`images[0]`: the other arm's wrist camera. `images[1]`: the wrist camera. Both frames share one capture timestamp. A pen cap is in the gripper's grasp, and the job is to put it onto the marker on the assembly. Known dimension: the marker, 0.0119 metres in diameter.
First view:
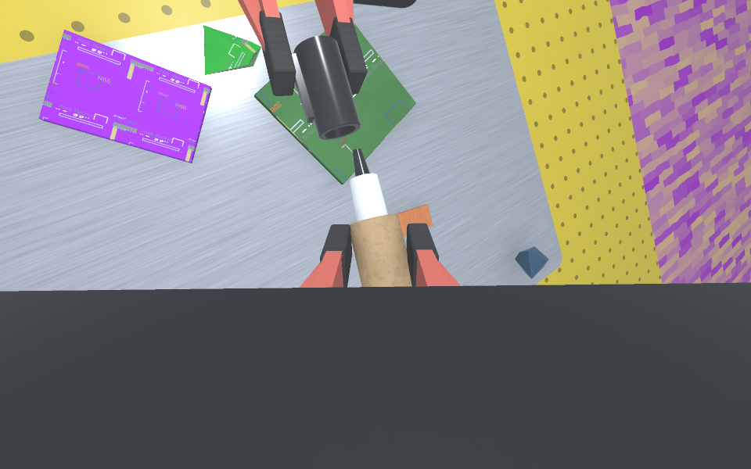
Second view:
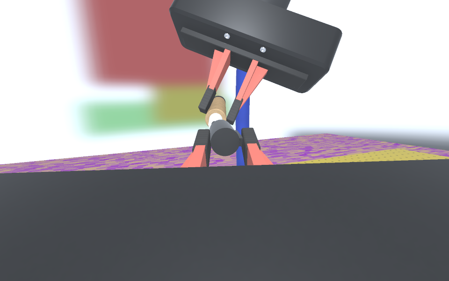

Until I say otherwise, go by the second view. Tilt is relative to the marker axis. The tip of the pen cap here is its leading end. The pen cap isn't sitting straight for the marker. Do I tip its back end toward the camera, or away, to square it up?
Away
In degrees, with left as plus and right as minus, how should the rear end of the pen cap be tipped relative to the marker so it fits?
+5°
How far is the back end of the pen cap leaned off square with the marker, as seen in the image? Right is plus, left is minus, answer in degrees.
5°
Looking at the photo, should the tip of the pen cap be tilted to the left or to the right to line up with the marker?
To the right.
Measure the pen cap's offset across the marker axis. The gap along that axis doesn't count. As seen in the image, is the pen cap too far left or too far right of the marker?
Too far right
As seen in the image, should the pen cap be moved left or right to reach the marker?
Left
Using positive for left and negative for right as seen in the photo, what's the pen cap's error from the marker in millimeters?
-4.9 mm
